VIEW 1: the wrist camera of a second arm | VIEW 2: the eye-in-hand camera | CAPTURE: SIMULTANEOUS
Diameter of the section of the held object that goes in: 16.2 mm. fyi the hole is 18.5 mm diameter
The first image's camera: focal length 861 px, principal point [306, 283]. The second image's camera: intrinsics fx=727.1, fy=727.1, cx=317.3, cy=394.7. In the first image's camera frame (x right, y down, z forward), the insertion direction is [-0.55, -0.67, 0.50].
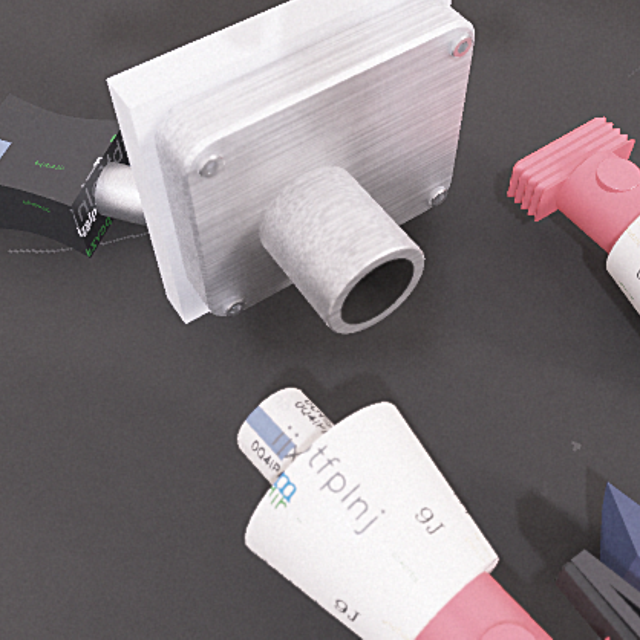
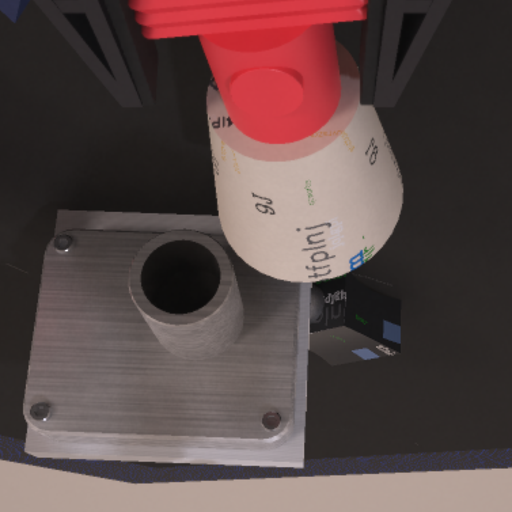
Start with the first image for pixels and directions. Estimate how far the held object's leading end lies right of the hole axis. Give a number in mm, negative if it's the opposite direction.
-32.5

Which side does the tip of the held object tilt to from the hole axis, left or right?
left

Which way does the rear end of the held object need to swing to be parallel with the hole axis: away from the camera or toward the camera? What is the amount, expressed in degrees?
3° toward
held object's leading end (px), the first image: [268, 417]
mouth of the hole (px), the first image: [377, 292]
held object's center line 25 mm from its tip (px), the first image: [355, 510]
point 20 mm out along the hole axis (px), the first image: [439, 362]
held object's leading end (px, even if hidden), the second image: [319, 234]
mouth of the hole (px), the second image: [180, 276]
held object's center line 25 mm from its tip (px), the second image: [303, 172]
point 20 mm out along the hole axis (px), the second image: [163, 237]
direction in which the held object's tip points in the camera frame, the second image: [0.12, 0.25, 0.96]
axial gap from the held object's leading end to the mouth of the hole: 7.9 mm
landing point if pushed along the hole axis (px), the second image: [318, 249]
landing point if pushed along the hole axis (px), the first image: [248, 387]

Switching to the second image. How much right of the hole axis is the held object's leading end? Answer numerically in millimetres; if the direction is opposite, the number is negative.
+32.6

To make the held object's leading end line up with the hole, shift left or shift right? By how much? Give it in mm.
32.6 mm left
